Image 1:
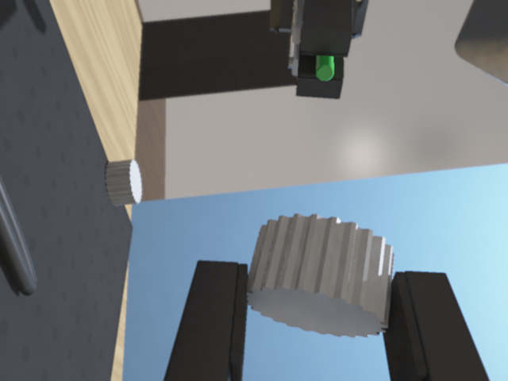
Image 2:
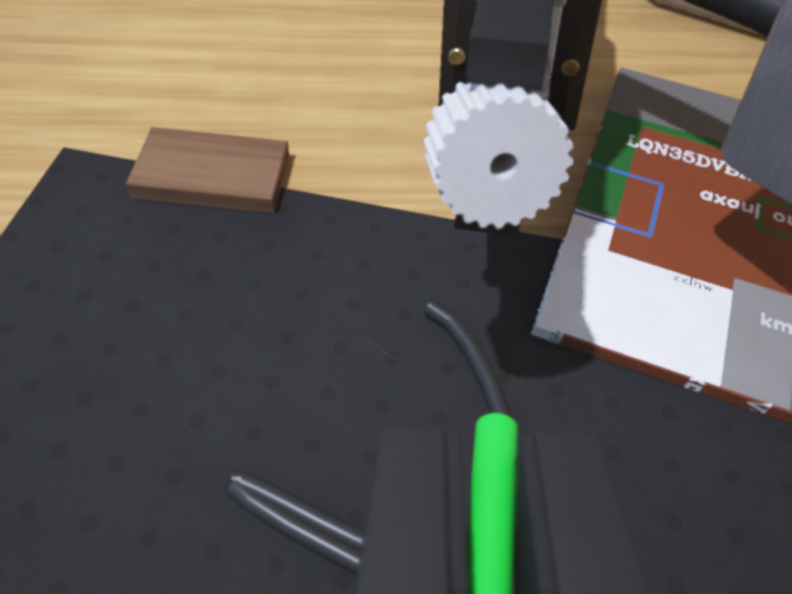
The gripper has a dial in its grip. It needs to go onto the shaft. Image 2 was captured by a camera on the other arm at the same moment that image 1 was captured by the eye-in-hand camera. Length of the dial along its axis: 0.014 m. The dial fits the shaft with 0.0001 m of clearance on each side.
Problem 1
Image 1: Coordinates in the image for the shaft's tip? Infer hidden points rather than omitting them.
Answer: (324,73)
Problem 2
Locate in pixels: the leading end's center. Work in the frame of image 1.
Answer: (324,246)
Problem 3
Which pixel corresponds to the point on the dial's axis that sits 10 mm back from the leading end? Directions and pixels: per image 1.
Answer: (316,292)
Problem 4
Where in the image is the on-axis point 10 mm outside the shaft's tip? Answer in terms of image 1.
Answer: (324,92)
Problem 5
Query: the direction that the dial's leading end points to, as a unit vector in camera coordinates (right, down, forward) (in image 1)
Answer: [0.23, -0.85, 0.48]
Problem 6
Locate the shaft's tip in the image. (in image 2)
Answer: (496,425)
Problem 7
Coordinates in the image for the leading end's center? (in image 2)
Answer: (503,166)
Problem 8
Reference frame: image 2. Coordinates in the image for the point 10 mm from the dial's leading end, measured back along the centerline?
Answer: (493,145)
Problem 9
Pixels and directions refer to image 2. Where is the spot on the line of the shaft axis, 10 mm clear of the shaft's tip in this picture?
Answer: (500,368)
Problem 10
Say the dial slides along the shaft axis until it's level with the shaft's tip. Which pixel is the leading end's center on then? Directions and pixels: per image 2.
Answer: (484,423)
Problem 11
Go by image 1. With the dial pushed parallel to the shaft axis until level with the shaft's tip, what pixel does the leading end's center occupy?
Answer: (324,78)
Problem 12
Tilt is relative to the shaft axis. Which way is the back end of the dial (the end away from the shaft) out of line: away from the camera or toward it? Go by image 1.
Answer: Away from the camera
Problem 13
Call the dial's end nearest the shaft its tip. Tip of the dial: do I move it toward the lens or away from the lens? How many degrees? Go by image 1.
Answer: Away from the lens, 14°
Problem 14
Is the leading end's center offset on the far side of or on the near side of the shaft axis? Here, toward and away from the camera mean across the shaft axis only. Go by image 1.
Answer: far side
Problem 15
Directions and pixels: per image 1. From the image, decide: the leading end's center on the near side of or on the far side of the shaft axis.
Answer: far side
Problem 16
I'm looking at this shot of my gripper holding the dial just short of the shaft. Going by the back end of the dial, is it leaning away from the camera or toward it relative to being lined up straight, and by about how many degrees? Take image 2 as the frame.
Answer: Away from the camera, 7°
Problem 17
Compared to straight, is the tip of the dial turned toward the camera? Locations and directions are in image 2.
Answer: Yes
